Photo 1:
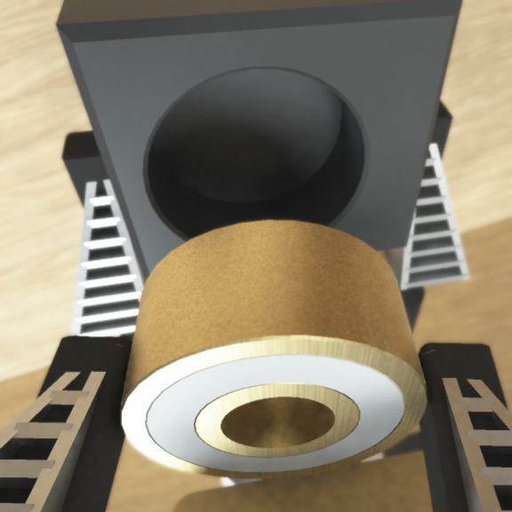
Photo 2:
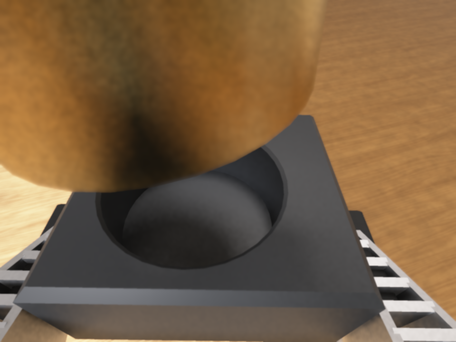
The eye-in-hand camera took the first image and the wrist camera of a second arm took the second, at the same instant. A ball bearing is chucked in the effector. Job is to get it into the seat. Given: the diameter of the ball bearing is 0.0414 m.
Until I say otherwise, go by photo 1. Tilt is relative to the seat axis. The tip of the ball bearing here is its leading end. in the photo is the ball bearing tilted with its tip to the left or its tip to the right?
right

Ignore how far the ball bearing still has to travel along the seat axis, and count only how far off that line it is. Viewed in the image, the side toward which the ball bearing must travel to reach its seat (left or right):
Right

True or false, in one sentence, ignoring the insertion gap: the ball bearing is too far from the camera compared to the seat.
True, it is too far from the camera.

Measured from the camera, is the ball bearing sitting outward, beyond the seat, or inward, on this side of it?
Outward
